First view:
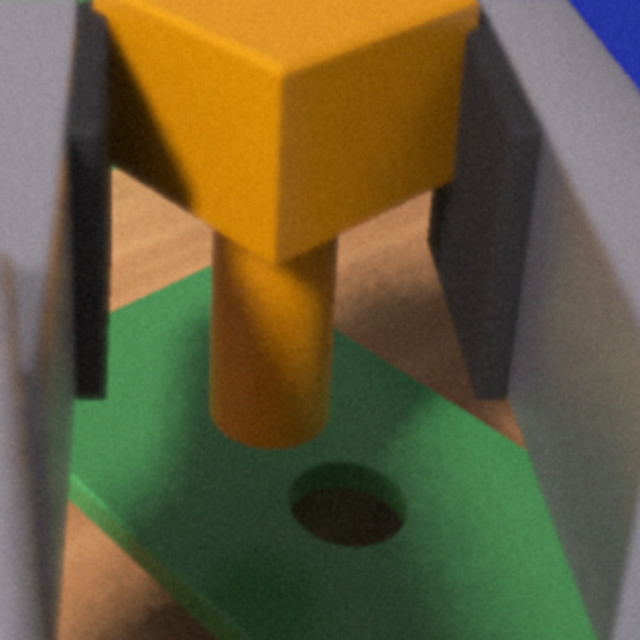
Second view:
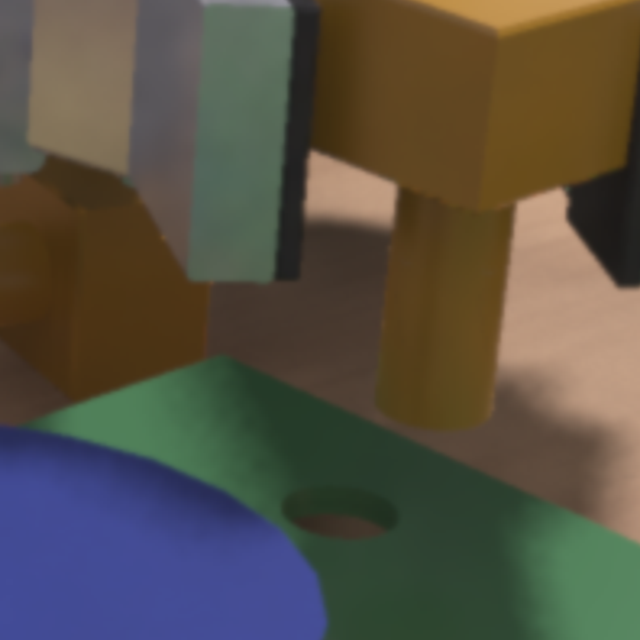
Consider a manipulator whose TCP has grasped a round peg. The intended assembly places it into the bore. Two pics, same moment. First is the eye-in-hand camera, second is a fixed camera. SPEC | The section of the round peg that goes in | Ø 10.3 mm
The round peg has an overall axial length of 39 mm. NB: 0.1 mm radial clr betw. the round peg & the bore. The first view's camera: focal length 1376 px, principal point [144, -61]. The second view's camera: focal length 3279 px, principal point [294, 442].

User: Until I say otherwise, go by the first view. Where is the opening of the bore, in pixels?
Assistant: [347, 502]
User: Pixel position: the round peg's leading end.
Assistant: [268, 408]
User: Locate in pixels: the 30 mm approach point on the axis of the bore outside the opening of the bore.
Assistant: [365, 205]
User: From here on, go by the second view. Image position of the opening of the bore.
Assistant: [339, 512]
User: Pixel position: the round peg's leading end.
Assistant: [433, 406]
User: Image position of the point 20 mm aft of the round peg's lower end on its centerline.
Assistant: [457, 190]
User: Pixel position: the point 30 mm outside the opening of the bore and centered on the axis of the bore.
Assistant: [372, 192]
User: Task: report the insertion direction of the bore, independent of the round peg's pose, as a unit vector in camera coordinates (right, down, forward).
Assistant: [-0.09, 0.90, 0.42]
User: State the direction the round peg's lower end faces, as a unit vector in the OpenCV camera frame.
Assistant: [-0.09, 0.90, 0.42]
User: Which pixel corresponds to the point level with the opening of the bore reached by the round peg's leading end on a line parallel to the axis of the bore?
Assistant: [421, 511]
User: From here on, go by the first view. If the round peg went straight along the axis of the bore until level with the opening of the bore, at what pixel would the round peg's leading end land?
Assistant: [265, 504]
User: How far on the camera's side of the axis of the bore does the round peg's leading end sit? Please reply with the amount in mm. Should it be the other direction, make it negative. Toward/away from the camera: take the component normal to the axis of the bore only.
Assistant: 1
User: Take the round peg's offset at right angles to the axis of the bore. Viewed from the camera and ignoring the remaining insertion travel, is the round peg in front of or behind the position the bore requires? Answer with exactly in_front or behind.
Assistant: in_front
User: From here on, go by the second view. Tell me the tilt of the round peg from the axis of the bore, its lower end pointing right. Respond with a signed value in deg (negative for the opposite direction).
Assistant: 0.0
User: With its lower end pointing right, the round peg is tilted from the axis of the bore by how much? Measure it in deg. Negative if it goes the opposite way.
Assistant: 0.0
